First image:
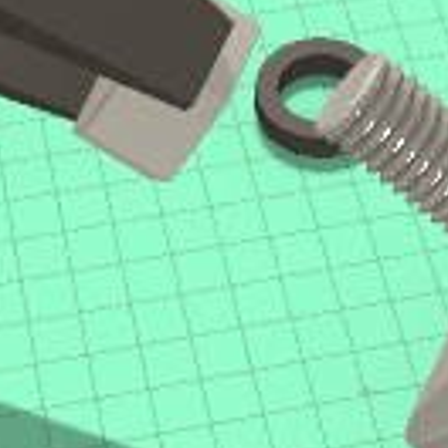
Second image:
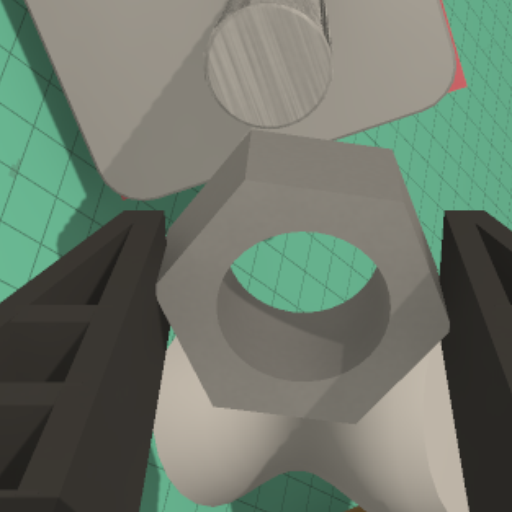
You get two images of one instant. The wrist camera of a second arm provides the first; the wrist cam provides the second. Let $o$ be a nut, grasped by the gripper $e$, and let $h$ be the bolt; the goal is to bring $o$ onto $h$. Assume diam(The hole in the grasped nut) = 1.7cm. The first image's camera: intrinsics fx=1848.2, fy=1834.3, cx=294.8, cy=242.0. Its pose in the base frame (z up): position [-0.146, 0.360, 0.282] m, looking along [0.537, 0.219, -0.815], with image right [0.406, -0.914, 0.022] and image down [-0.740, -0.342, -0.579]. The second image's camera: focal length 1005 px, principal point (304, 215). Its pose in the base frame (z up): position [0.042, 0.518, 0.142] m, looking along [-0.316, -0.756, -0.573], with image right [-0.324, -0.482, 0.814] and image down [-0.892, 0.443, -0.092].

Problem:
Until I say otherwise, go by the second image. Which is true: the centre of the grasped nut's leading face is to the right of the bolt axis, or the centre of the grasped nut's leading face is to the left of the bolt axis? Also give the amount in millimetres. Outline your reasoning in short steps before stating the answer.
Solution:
Leading end at (303, 246), bolt at (268, 68)
Gap along the axis ≈ 16.7 mm
Pushed straight on, it lands at (303, 197)
Its miss has a component of 34.1 px right
Scale that way ≈ 8.16 px/mm
Offset = 34.1 / 8.16 = 4.2 mm
Final answer: Right, 4.2 mm

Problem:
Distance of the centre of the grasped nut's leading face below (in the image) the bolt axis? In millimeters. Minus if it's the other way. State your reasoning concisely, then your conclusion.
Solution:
Leading end at (303, 246), bolt at (268, 68)
Gap along the axis ≈ 16.7 mm
Pushed straight on, it lands at (303, 197)
Its miss has a component of 129.8 px toward the bottom of the picture
Scale that way ≈ 7.89 px/mm
Offset = 129.8 / 7.89 = 16.5 mm
Final answer: +16.5

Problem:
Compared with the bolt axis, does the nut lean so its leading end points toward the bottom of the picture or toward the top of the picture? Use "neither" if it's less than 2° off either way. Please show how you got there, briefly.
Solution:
Leading end at (303, 246)
10 mm back along its center line: (303, 291)
If it were straight, that would be at (303, 282)
The difference has a component of 9.3 px toward the bottom of the picture
At about 9.12 px/mm, that's 9.3 / 9.12 = 1.0 mm
Its back end leans asin(1.0 / 10) = 6° that way, so its leading end points toward the top of the picture
Final answer: Up
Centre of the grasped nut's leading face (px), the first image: (205, 105)
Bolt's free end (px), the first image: (346, 90)
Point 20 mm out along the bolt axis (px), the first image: (241, 7)
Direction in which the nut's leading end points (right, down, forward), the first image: [0.83, 0.50, 0.25]
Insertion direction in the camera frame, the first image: [0.78, 0.59, 0.23]
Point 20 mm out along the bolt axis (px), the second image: (262, 106)
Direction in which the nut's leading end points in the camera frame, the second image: [0.00, -0.43, 0.90]
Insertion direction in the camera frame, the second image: [0.00, -0.33, 0.94]
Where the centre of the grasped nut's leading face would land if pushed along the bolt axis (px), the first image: (296, 174)

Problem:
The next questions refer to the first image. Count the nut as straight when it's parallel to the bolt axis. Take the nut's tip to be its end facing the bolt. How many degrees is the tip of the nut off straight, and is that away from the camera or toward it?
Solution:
2°, away from the camera

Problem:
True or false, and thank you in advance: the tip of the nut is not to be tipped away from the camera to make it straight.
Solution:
True

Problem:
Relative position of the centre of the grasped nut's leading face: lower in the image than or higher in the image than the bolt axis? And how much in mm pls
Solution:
Lower, 14.4 mm

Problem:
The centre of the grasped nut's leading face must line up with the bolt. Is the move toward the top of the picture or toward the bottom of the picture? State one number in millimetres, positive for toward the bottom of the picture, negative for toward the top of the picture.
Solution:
-14.4
